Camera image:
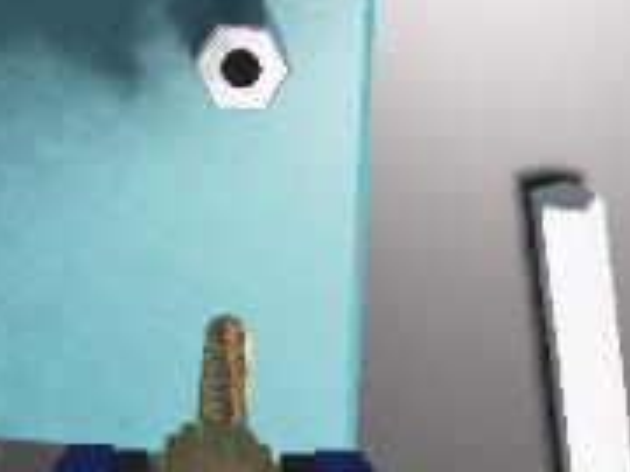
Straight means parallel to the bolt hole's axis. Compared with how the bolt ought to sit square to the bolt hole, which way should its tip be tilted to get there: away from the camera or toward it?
Toward it
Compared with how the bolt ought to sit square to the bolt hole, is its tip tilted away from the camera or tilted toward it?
Away from the camera
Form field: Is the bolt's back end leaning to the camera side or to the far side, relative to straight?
The back end leans 3.8° to the camera side.
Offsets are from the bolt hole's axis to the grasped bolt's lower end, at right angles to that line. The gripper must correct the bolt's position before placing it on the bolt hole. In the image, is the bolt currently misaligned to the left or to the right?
To the left
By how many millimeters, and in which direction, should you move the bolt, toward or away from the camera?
15 mm toward the camera
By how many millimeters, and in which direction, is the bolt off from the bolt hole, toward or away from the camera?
15 mm away from the camera
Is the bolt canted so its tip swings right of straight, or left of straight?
Right
